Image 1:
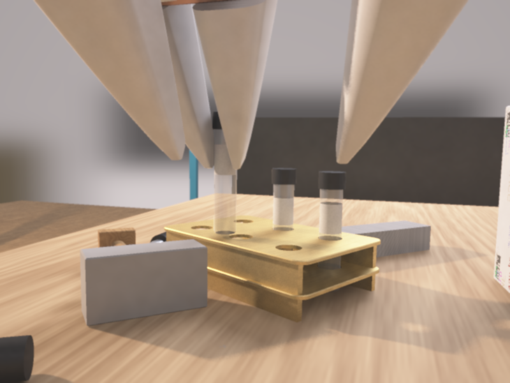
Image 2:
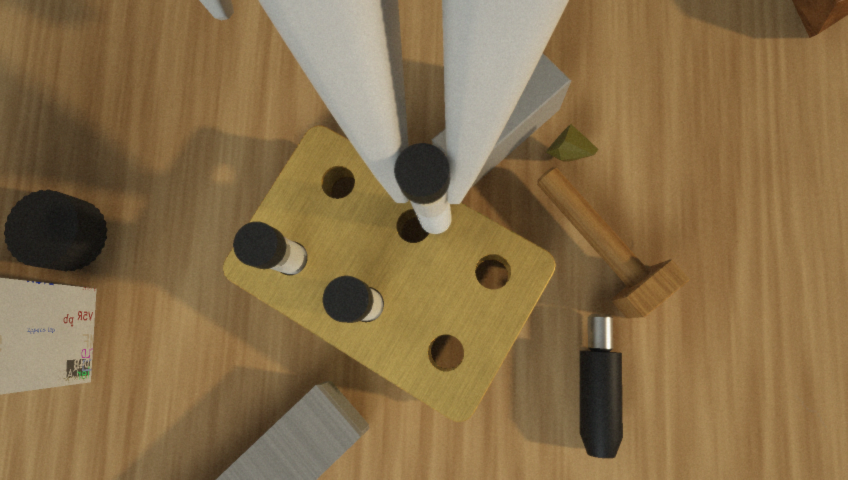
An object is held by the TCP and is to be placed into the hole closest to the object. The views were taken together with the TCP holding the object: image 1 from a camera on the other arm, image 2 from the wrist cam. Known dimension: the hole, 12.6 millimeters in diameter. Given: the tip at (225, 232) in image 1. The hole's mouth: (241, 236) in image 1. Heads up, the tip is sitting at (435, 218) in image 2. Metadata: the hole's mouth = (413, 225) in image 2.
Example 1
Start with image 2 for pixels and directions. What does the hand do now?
Move the object 8 mm left and 2 mm down in the image. Then push it straight in.
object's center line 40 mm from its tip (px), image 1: (225, 155)
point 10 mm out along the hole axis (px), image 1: (241, 217)
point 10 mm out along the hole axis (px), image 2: (410, 220)
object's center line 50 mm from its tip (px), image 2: (425, 181)
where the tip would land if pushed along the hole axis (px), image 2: (435, 219)
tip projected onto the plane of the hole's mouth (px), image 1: (225, 236)
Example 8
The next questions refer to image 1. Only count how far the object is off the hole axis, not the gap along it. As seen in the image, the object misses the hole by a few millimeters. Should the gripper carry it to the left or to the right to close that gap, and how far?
To the right, 8 mm
